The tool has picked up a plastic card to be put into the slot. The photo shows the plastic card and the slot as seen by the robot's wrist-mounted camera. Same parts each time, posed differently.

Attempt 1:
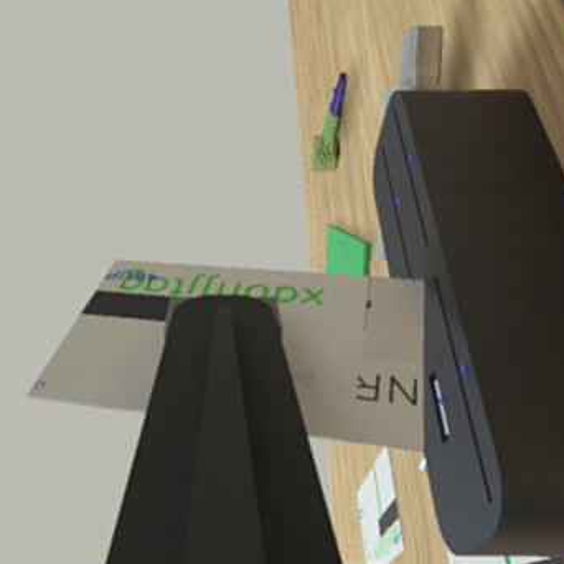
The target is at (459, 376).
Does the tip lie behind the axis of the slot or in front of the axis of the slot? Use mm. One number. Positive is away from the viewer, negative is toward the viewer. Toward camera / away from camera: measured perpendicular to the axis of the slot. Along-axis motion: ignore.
2.5

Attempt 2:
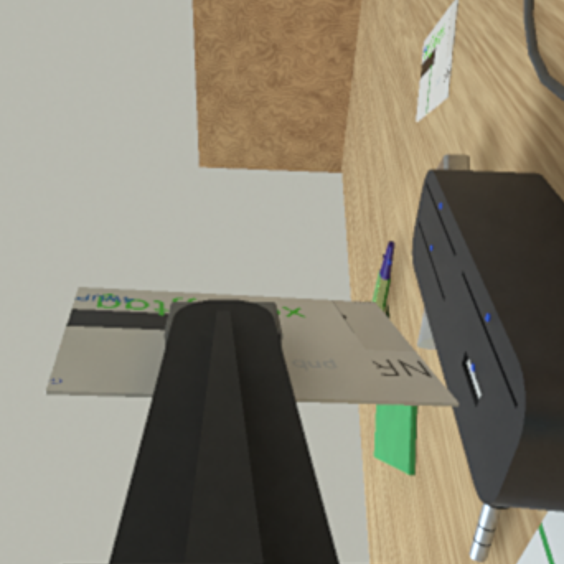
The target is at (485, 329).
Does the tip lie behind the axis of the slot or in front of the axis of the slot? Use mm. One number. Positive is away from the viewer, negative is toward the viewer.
4.8

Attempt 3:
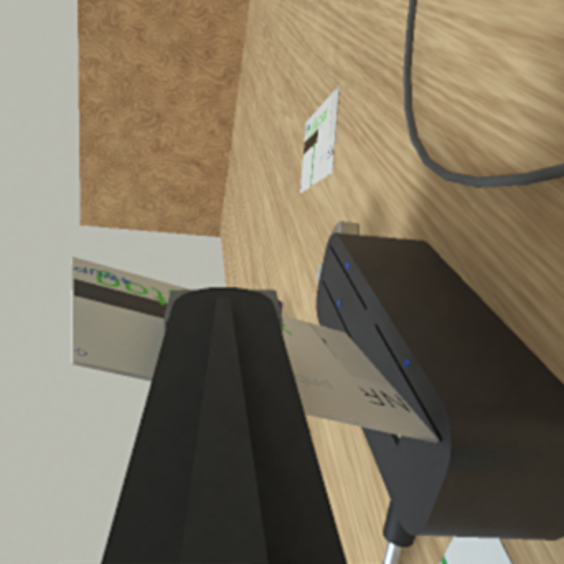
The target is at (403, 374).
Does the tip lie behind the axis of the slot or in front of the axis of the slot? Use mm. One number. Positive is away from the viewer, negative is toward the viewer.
1.8

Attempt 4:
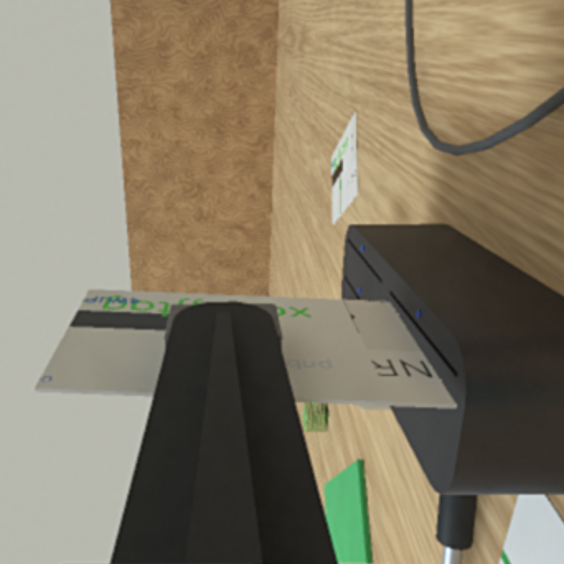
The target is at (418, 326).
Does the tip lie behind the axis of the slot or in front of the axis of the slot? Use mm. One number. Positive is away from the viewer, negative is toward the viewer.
-5.2

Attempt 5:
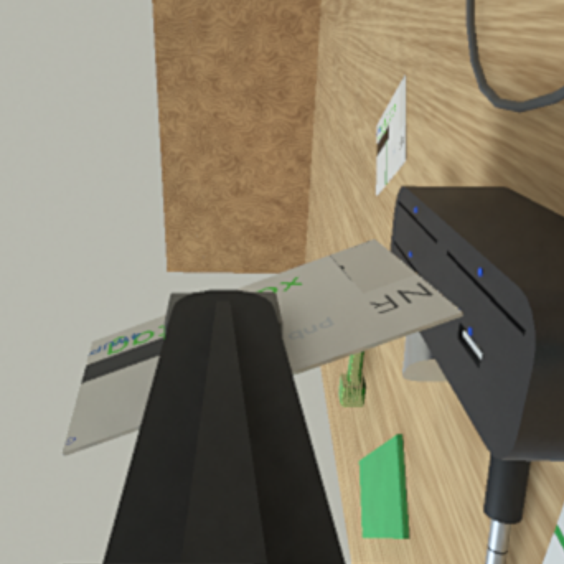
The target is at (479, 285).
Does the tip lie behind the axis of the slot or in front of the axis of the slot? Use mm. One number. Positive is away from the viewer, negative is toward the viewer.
-1.6
